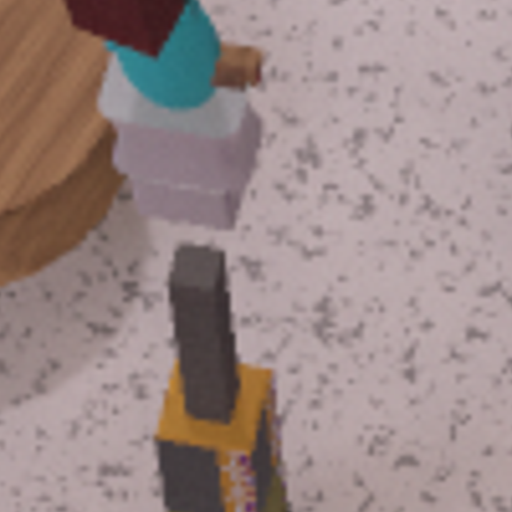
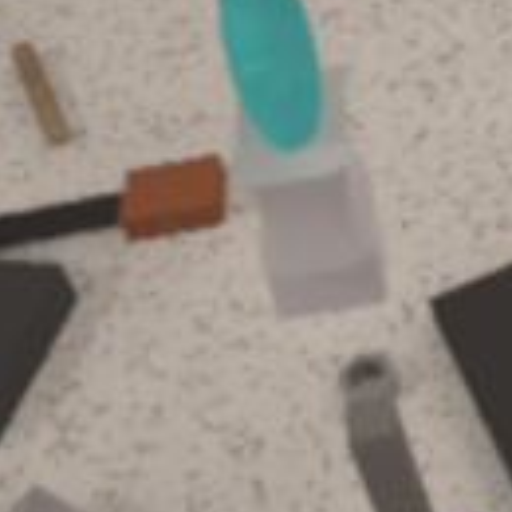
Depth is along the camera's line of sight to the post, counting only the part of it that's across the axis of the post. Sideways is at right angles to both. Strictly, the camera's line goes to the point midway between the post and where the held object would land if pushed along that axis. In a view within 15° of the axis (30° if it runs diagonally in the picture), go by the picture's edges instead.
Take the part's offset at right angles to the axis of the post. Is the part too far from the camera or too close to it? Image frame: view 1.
Too close to the camera, by 2 mm.
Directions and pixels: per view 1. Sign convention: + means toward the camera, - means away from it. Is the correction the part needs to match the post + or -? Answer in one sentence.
The correction is -.
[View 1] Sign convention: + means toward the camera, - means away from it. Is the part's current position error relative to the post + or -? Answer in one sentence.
The error is +.
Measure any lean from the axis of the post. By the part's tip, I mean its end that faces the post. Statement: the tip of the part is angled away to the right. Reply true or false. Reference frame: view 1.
true
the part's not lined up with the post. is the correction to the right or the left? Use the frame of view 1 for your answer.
to the left
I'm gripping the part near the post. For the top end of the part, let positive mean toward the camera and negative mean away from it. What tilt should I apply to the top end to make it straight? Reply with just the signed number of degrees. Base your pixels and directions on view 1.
-3
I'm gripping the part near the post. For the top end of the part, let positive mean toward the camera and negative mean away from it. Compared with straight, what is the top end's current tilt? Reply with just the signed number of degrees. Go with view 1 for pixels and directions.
3
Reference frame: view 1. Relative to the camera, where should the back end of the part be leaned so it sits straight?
Away from the camera
